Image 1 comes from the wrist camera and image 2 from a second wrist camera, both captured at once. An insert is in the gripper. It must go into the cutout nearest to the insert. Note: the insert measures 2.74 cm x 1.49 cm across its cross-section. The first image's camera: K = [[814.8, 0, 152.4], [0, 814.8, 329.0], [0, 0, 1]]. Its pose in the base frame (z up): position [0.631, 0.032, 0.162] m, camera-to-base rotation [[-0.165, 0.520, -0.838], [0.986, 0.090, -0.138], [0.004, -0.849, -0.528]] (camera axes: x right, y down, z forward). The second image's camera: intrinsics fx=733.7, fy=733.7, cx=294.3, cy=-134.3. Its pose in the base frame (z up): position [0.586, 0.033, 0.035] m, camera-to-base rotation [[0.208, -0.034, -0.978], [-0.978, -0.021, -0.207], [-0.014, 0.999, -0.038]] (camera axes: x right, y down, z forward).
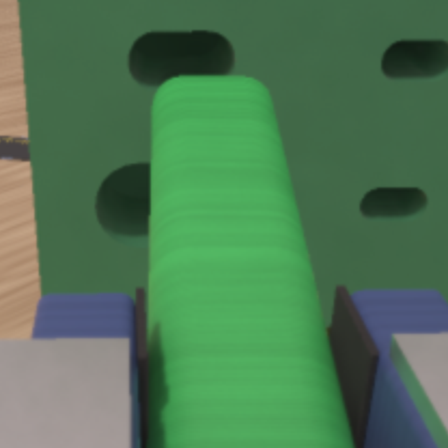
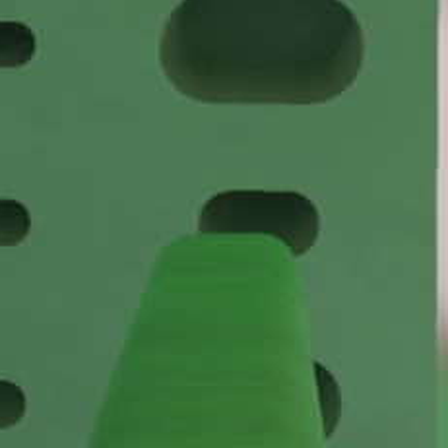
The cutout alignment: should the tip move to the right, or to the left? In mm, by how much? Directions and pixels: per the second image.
5.7 mm right
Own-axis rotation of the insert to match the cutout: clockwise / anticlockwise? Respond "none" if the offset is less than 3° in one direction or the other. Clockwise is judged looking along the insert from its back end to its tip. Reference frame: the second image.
none
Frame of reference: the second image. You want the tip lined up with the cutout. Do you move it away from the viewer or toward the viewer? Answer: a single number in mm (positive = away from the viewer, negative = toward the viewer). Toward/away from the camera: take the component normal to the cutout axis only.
2.8
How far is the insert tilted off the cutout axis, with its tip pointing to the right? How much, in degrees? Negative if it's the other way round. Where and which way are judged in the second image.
-1.1
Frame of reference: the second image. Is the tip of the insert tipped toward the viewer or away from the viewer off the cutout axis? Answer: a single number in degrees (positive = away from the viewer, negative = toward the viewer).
8.7
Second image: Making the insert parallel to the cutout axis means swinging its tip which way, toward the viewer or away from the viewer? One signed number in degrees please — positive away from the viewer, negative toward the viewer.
-8.7
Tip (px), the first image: [212, 107]
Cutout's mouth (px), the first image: [181, 61]
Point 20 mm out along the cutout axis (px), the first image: [186, 82]
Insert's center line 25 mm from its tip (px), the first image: [217, 161]
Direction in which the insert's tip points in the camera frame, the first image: [0.01, -0.65, 0.76]
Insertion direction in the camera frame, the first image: [-0.03, -0.53, 0.85]
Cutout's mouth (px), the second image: [258, 224]
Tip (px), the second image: [225, 276]
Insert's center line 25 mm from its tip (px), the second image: [219, 334]
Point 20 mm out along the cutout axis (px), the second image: [255, 269]
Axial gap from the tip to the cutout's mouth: 29.1 mm
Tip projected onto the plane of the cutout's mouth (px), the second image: [235, 209]
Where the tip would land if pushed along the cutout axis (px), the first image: [202, 74]
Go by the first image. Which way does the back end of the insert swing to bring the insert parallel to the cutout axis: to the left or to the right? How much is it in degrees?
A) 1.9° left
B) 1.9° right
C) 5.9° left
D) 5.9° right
B
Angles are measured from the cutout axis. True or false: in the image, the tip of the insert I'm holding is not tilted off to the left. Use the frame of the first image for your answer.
True
